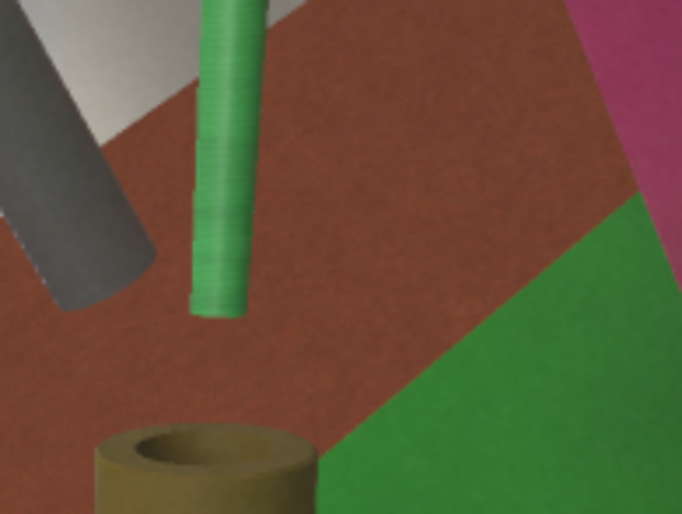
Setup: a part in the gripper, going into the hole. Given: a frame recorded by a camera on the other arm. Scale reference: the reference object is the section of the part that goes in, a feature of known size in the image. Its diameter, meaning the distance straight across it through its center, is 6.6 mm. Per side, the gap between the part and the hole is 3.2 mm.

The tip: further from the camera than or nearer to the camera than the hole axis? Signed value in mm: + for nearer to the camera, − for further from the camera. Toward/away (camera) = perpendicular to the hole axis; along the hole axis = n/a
-8.3
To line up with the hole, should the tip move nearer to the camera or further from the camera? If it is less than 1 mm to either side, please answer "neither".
nearer
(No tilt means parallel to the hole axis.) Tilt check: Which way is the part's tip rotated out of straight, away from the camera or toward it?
The tip is rotated 5° toward the camera.
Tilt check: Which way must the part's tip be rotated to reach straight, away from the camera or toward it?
The tip must be rotated 5° away from the camera.
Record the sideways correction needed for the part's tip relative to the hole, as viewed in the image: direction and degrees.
Right, 3°
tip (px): (219, 314)
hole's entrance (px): (205, 447)
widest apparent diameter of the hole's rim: 143 px
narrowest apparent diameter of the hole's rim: 35 px
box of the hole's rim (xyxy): [134, 430, 277, 465]
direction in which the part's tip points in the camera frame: [-0.05, 0.97, 0.23]
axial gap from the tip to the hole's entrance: 10.7 mm
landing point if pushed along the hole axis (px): (218, 426)
